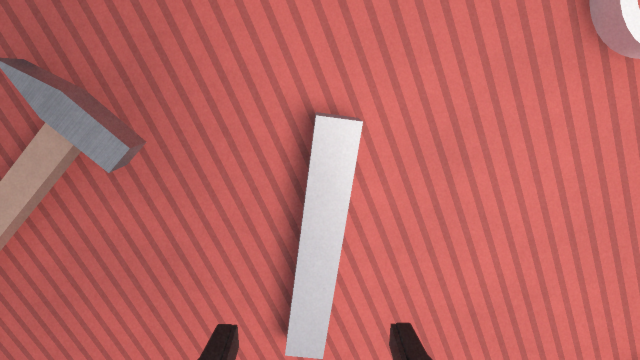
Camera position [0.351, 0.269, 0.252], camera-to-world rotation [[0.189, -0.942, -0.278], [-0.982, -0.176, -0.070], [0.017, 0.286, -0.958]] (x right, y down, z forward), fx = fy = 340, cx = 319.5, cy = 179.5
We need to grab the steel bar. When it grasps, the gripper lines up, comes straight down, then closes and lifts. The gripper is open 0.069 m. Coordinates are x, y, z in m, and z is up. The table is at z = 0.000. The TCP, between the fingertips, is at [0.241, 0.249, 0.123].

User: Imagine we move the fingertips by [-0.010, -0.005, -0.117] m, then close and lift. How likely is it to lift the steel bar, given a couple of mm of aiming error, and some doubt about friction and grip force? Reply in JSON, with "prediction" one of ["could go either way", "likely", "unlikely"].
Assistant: {"prediction": "likely"}

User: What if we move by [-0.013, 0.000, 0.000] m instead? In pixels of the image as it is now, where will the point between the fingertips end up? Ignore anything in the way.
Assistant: [309, 357]

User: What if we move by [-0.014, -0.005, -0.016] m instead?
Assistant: [319, 335]

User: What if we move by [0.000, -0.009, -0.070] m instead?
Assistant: [327, 259]

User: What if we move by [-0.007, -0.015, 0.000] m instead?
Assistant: [343, 352]

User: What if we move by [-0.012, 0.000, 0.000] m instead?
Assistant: [309, 355]

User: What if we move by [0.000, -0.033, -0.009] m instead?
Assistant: [380, 330]

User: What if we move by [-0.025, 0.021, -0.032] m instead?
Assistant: [269, 325]
